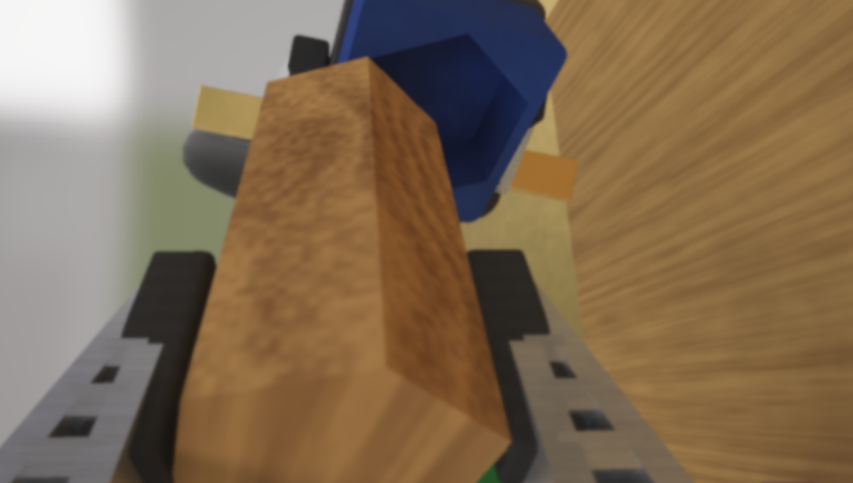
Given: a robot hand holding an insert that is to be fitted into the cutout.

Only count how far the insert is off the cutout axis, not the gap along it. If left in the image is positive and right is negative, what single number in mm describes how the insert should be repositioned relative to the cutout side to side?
-16.8 mm
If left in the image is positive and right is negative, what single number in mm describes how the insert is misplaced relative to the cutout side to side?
+16.8 mm
